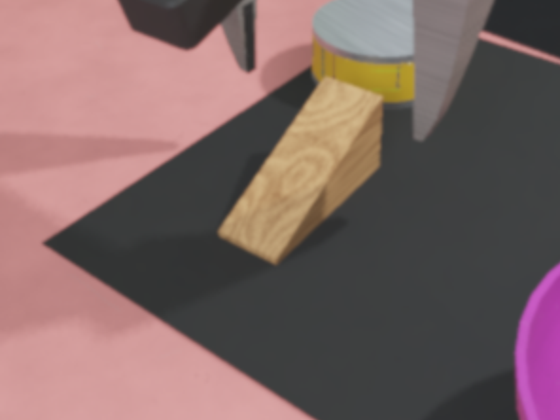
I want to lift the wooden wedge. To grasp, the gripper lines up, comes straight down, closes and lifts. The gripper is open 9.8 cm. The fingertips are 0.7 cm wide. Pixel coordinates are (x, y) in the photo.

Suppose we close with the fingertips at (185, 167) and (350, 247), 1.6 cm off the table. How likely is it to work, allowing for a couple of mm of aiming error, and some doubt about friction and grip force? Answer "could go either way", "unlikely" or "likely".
unlikely
